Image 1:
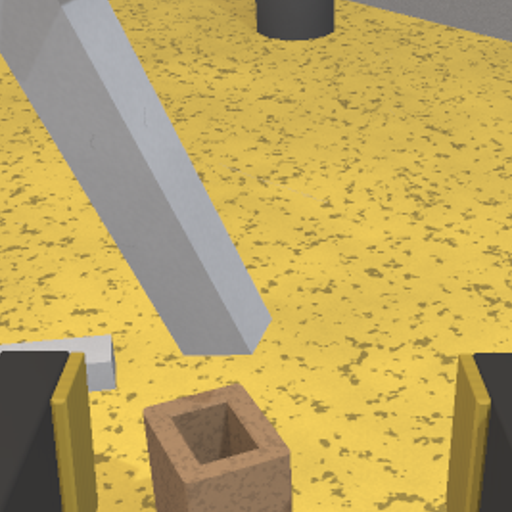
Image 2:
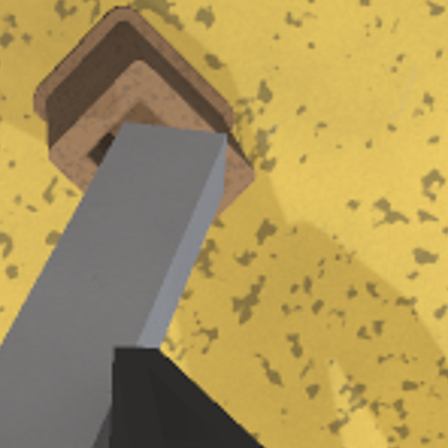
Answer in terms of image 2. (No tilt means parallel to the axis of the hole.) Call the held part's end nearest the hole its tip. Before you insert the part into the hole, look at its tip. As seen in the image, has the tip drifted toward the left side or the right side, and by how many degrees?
The right side, 16 degrees
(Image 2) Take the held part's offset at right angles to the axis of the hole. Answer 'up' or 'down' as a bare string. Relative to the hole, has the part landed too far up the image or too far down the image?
up
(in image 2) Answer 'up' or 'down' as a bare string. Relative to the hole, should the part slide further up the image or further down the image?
down
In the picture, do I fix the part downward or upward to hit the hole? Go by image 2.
Fix it downward in the picture.
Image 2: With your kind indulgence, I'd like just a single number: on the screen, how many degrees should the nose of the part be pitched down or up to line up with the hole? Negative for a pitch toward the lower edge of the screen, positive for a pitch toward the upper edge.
-14°
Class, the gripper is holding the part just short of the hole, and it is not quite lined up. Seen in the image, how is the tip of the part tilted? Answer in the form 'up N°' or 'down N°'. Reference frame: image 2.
up 14°
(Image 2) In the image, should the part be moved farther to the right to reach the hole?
No
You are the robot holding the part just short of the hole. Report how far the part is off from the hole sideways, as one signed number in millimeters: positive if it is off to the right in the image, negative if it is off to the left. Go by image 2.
+2 mm
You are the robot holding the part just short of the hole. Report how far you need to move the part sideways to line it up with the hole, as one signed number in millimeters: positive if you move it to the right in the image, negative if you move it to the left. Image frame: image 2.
-2 mm
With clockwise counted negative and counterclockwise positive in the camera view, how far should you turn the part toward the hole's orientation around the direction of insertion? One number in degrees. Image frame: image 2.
-42°
